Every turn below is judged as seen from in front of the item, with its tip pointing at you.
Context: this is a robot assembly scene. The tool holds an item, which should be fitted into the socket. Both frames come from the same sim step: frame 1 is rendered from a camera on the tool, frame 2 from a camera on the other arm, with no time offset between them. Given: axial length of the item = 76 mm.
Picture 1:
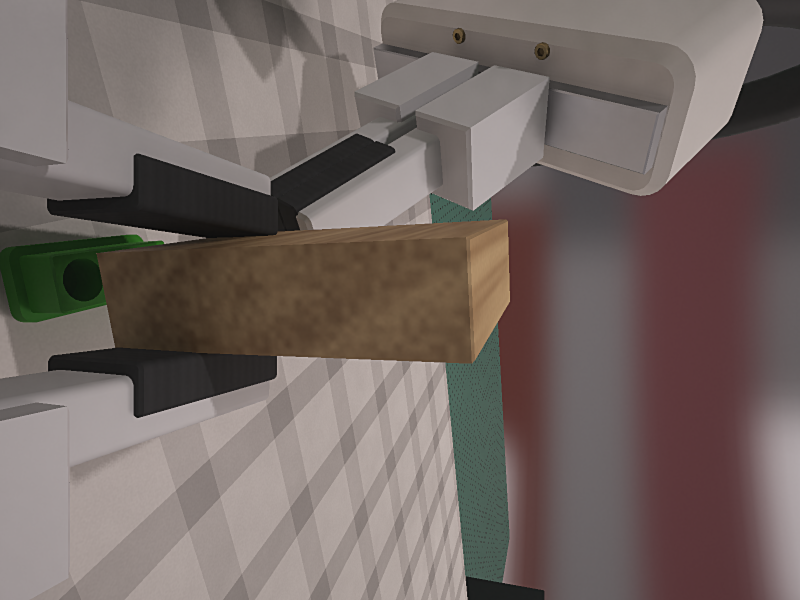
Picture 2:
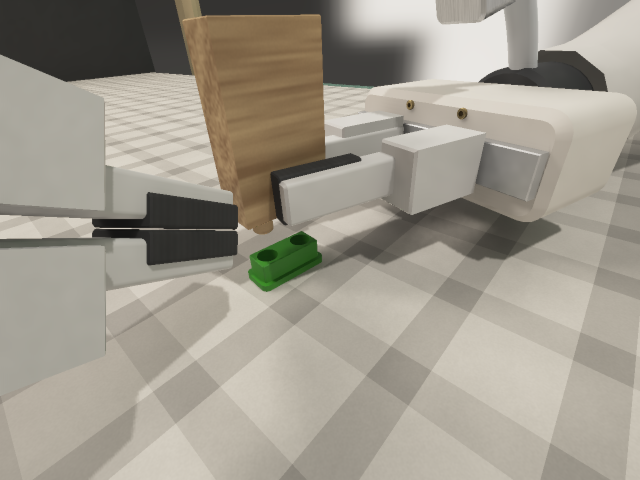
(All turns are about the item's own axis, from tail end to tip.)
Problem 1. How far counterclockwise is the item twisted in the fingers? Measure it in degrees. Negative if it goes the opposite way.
-11
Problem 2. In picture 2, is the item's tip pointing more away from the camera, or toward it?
away
